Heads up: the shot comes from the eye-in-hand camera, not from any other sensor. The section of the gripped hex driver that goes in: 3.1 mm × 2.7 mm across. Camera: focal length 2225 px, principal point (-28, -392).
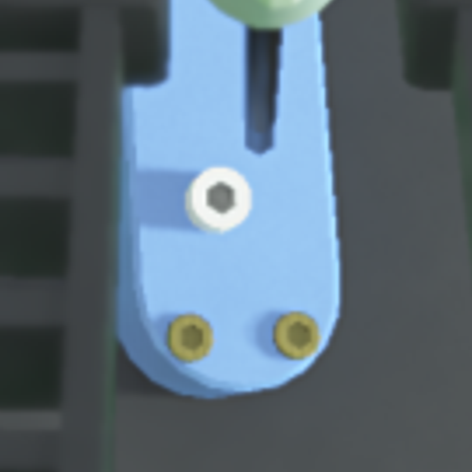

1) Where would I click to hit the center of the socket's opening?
(221, 197)
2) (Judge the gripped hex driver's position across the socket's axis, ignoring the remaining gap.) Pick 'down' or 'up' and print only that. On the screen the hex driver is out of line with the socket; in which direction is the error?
up
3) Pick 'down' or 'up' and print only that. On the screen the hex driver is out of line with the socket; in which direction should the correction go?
down
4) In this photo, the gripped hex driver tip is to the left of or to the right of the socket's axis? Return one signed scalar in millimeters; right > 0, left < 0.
-1.6
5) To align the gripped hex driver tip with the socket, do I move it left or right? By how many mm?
right, 1.6 mm
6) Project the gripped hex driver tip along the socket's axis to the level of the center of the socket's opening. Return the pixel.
(206, 177)
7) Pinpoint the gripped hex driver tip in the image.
(259, 140)
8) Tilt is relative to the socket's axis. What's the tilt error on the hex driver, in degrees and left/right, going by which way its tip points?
11° right
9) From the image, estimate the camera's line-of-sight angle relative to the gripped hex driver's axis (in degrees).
13°
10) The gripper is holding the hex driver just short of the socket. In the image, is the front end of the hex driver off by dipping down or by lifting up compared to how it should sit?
down
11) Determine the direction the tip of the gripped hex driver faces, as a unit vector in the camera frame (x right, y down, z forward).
[0.11, 0.44, 0.89]
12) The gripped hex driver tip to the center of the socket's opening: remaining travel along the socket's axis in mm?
Hard to tell when looking along the axis: about 15 to 40 mm. A look from the side would help.
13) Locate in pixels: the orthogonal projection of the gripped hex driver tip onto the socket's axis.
(276, 162)
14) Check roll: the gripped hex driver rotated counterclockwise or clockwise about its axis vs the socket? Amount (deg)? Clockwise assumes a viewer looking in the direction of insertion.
Unclear from this view: somewhere between 15° clockwise and 13° counterclockwise. A closer look or another angle would help.
